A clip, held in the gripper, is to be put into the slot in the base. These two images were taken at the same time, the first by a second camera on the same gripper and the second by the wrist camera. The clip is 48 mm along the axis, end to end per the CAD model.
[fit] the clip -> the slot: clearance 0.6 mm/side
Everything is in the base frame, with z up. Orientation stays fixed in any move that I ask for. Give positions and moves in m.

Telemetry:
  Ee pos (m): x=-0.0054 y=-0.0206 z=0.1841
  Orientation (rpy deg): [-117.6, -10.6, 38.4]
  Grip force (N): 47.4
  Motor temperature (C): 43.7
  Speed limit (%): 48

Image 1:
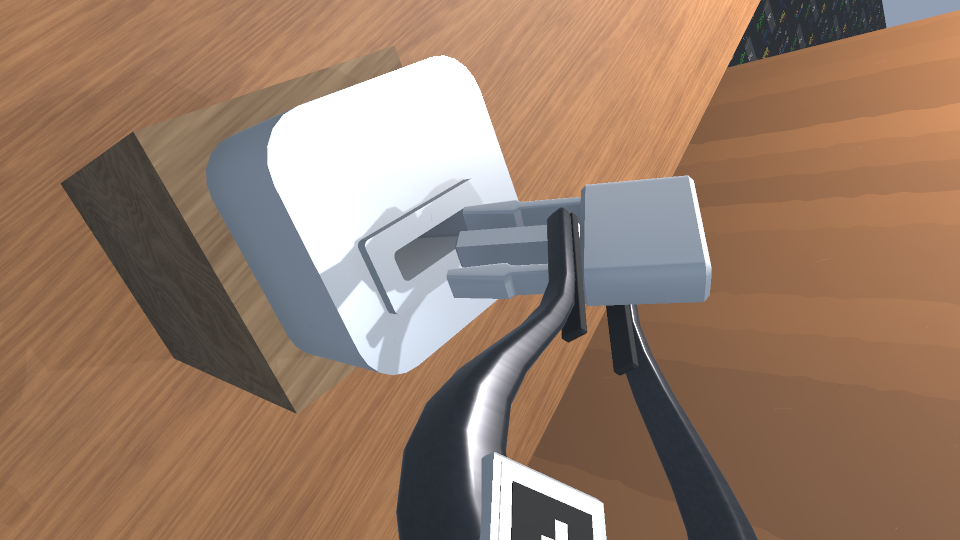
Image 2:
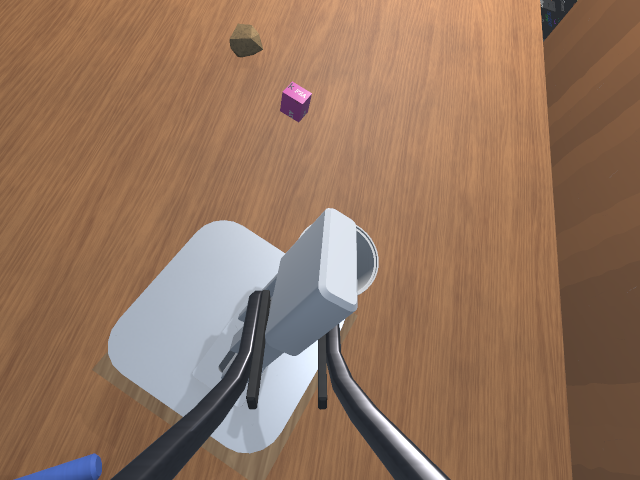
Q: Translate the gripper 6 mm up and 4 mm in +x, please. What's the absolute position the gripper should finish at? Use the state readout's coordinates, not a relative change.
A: x=-0.0014 y=-0.0206 z=0.1901
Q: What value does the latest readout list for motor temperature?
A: 43.7 C
